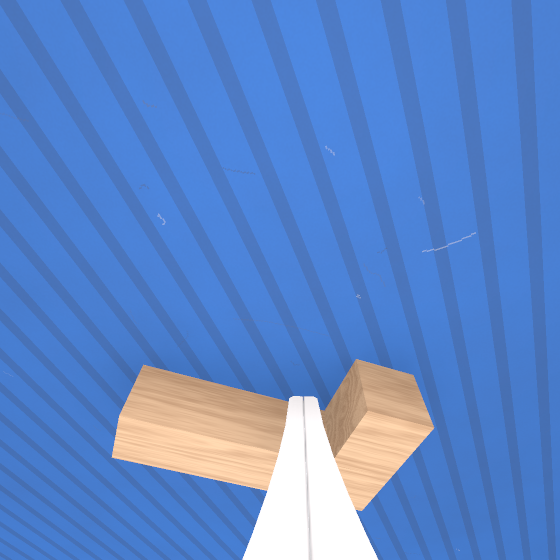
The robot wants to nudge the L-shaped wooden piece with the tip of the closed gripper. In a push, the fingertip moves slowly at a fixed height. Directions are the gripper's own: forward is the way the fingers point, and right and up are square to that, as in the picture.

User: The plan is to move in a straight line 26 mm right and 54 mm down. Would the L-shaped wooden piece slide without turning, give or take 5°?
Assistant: No.

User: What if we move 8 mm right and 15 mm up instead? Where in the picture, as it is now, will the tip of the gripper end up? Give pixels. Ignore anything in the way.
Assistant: [326, 374]

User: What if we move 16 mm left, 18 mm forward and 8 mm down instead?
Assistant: [265, 381]

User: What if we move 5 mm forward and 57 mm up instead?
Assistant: [307, 271]

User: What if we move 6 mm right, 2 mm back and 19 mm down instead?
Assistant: [316, 436]
